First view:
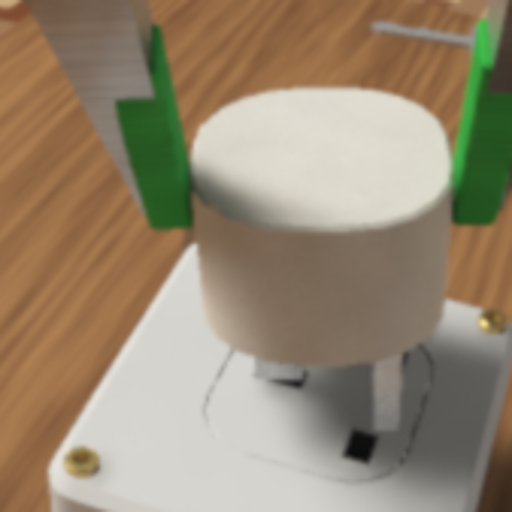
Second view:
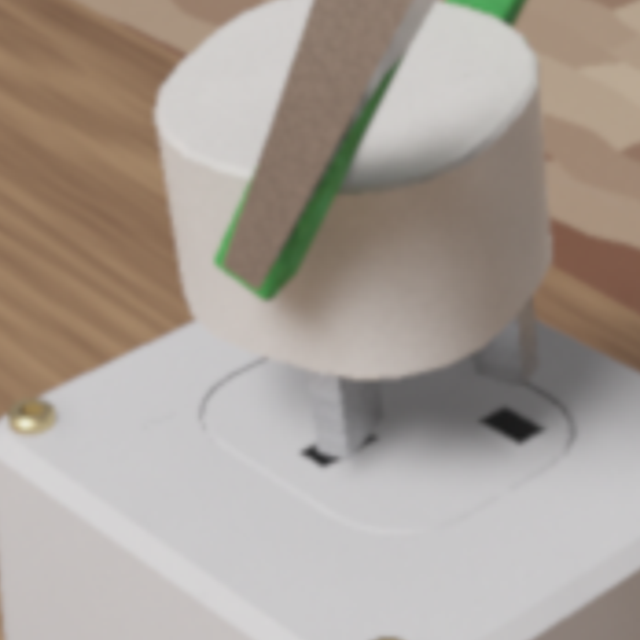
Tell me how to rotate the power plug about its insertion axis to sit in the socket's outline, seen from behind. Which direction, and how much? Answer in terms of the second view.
Clockwise, 17 degrees
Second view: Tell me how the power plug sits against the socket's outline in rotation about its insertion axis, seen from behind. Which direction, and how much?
Counterclockwise, 17 degrees
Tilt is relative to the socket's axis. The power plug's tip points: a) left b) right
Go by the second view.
b
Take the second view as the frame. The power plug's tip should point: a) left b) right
a
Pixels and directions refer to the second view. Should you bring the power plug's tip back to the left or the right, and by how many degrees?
The left, 5°
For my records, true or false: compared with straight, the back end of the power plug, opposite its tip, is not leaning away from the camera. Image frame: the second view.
True
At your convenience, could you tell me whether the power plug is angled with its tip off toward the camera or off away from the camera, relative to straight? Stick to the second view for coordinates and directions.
Away
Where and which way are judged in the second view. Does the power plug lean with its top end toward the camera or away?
toward
